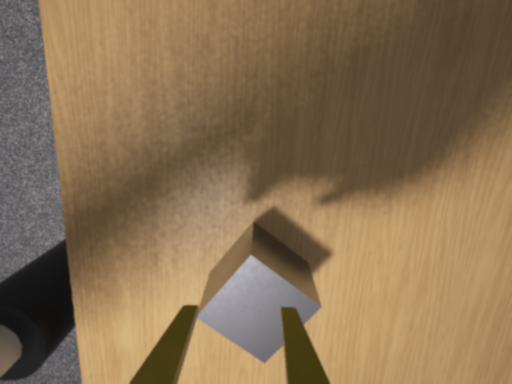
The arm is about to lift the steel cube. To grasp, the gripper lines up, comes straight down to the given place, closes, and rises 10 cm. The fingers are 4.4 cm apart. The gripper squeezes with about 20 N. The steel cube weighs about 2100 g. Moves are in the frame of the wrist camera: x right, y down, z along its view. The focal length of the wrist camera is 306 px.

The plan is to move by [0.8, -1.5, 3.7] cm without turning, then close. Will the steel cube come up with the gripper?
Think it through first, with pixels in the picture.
Open fingertips: [220, 264] and [287, 265]
Their height above the table: 7.2 cm
Way in: clear.
Between the pads: nothing. They close 0.8 cm short of it.
Answer: No.
